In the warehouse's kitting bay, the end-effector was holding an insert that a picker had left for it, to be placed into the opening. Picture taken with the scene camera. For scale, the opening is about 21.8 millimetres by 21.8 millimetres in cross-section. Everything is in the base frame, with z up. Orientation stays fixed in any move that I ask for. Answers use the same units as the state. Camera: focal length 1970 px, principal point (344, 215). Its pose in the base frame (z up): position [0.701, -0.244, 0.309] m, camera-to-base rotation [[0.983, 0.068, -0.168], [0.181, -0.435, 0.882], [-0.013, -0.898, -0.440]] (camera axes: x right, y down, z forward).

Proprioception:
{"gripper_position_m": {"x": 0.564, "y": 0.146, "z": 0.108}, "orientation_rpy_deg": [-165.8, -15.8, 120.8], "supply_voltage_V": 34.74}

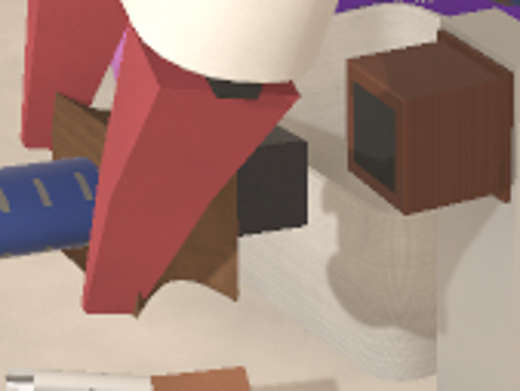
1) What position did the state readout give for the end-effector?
{"x": 0.564, "y": 0.146, "z": 0.108}
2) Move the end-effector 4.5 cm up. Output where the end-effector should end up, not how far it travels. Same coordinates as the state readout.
{"x": 0.564, "y": 0.146, "z": 0.153}
